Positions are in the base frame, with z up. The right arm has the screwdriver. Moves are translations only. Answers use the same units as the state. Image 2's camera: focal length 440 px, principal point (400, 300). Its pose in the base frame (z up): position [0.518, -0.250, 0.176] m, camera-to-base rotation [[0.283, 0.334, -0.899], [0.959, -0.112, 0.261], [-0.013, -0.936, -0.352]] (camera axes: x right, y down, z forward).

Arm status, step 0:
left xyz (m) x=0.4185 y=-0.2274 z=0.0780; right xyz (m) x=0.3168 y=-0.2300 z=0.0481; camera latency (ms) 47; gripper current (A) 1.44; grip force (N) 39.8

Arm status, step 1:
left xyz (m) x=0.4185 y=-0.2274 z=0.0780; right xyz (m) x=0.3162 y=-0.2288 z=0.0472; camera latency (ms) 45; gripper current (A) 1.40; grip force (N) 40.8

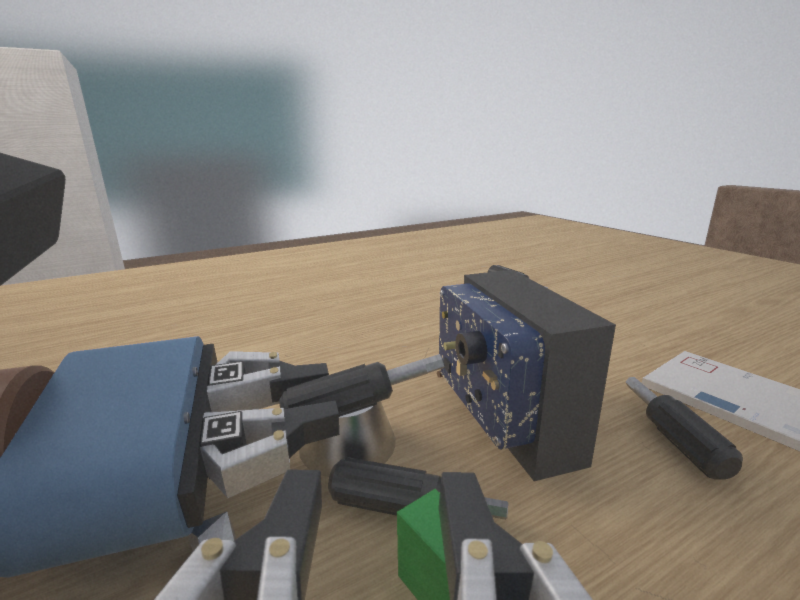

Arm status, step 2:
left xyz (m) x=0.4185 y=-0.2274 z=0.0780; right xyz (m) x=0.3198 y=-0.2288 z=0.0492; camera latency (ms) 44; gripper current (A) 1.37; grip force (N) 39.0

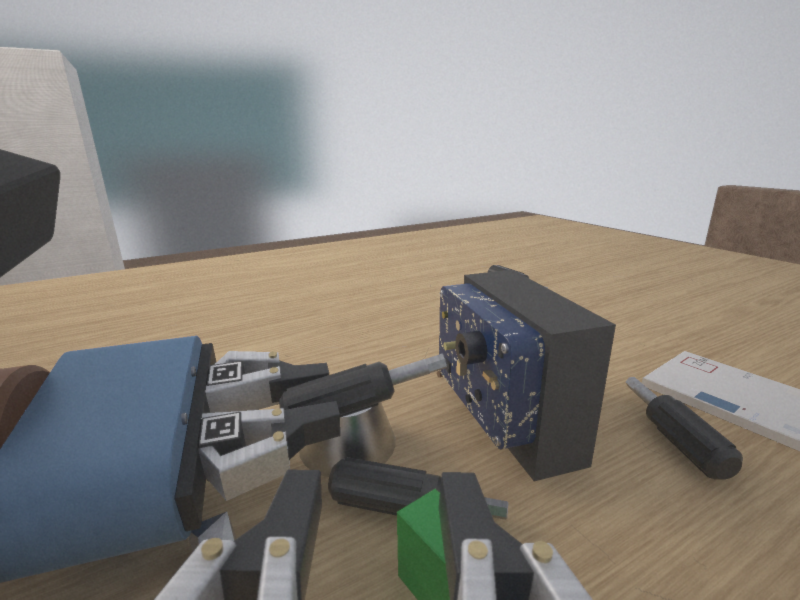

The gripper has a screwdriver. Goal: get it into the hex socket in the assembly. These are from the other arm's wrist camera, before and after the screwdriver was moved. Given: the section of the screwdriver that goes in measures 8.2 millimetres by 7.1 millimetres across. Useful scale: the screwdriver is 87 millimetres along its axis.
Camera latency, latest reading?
44 ms
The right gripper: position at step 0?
x=0.3168 y=-0.2300 z=0.0481
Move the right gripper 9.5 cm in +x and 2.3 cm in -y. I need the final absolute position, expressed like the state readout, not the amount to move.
x=0.4148 y=-0.2518 z=0.0492
